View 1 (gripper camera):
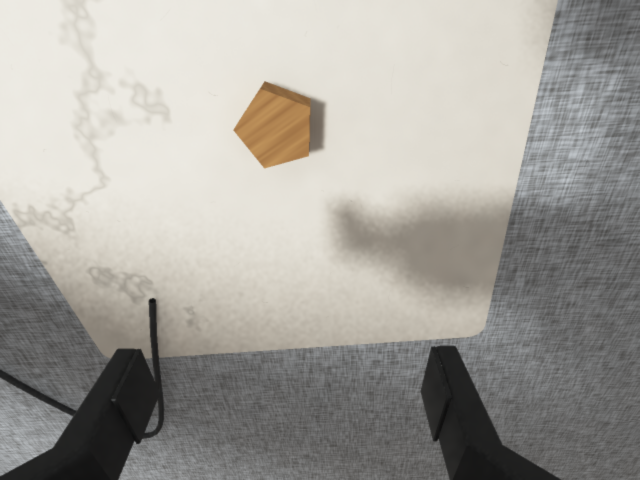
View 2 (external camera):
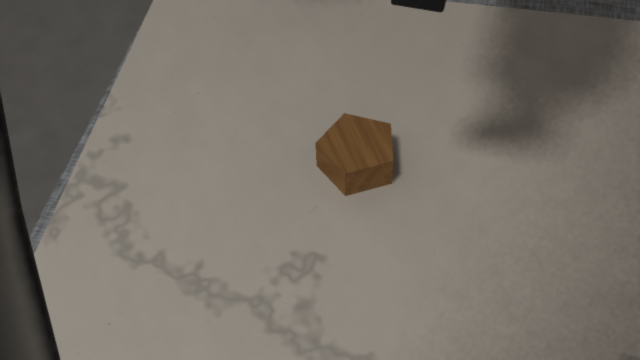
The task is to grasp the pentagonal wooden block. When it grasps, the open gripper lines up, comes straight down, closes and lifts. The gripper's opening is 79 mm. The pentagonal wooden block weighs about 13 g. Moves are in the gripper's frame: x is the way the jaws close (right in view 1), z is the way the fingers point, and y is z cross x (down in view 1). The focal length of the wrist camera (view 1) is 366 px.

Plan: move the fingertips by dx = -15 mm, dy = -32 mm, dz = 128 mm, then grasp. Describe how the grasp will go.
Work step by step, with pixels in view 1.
Open fingertips: [197, 126] and [347, 124]
Their height above the table: 13 mm
Way in: clear.
The fingers overlap it by 5 mm from their tips.
Width at the pads: 39 mm
Once gripped, the pads press on it head-on.
Weight: about 13 g
Center of mass: [277, 126], 2 mm horizontally from the middle of where it's gripped
The pads can hold that.
Answer: It's held firmly, and lifts cleanly.

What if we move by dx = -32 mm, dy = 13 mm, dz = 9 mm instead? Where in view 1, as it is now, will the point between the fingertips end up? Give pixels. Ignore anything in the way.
[194, 372]

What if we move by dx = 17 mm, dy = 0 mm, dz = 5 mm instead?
[347, 356]
